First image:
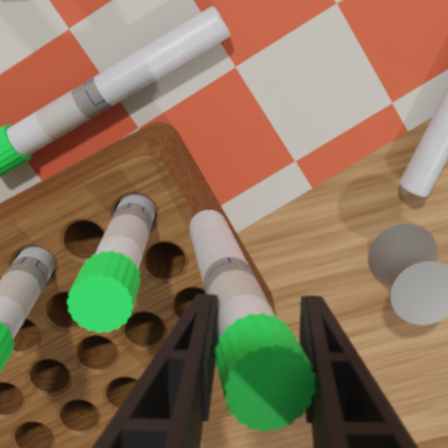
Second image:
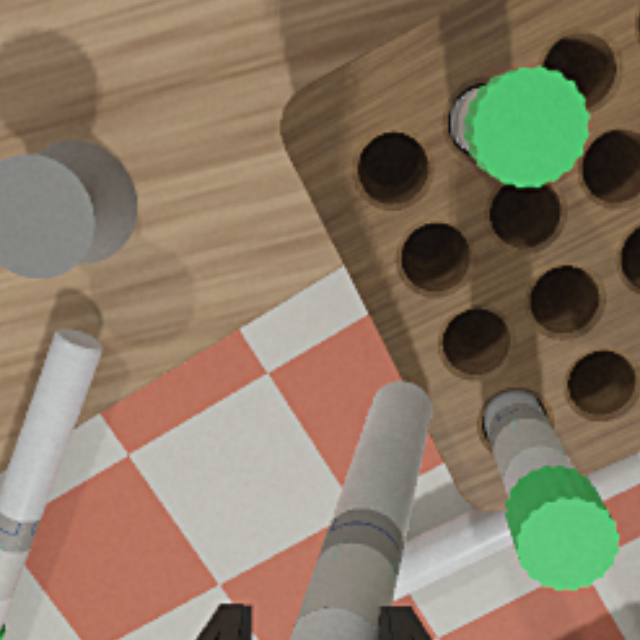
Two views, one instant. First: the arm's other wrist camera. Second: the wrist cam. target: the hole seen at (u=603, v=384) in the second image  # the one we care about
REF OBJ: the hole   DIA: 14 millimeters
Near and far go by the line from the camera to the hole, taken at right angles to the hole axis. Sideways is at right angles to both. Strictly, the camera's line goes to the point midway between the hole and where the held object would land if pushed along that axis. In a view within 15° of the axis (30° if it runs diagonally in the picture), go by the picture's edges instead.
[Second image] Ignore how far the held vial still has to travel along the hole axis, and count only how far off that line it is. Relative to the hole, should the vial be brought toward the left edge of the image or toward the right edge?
It should be brought toward the right edge.
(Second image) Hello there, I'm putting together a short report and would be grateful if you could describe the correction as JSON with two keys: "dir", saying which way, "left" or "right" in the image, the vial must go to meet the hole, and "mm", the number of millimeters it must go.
{"dir": "right", "mm": 39.5}
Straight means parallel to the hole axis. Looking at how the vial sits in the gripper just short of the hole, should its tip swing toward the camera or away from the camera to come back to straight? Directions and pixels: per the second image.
Its tip should swing 4° away from the camera.
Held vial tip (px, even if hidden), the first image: (207, 227)
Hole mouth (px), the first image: (84, 241)
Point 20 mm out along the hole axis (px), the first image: (69, 268)
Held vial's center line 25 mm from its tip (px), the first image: (216, 250)
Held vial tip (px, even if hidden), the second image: (402, 407)
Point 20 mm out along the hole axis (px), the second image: (627, 414)
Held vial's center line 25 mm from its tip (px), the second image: (386, 464)
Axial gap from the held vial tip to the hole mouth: 2.3 mm
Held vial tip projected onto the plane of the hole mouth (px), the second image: (402, 403)
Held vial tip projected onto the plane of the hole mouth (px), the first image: (208, 225)
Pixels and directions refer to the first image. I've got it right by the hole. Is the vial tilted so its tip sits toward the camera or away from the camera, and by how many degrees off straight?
Tip away from the camera, 10°
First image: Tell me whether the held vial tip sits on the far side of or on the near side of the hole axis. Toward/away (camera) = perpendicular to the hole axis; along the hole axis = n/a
Near side
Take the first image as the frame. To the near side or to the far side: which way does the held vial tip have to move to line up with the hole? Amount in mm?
Far side, 18.3 mm
